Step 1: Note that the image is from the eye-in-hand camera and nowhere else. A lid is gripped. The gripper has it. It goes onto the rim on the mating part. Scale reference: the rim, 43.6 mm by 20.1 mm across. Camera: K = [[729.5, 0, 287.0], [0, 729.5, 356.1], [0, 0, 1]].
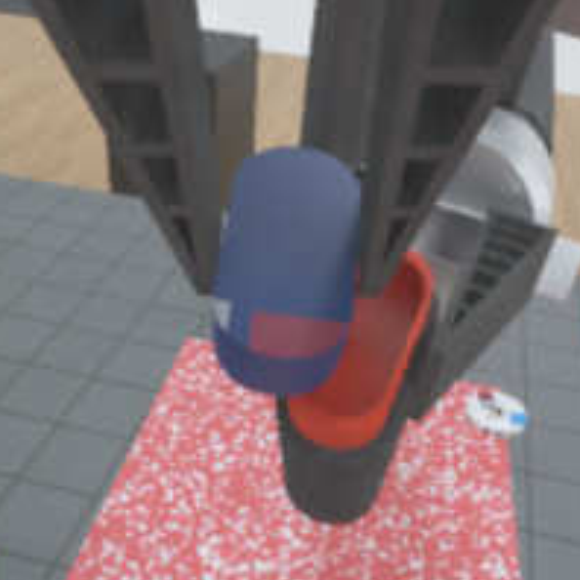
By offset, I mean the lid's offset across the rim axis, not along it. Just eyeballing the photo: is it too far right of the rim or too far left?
It's too far left.

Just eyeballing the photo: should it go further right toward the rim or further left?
It should go further right.

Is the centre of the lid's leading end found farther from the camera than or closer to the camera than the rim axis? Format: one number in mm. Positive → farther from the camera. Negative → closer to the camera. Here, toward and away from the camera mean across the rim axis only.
6.9

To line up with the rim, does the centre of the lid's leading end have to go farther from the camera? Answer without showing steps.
no

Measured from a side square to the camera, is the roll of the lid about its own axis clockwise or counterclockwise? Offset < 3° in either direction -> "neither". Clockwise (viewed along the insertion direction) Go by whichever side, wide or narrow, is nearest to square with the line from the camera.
neither

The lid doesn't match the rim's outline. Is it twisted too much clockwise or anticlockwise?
anticlockwise

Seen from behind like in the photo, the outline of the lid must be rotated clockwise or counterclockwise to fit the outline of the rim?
clockwise

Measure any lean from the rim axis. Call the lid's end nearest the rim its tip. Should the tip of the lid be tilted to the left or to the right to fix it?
The tip should be tilted to the right.

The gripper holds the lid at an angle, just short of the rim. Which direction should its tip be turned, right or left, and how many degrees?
Right, 7.0 degrees

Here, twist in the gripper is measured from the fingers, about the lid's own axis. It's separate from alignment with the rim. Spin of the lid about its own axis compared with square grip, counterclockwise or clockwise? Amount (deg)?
clockwise, 5.0°
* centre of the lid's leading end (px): (284, 288)
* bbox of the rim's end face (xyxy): [287, 241, 433, 430]
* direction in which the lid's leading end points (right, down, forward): [-0.09, 0.50, 0.86]
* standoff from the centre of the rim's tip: 3.7 mm
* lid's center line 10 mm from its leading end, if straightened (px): (282, 261)
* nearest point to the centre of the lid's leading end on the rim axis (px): (364, 321)
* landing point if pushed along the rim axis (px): (284, 298)
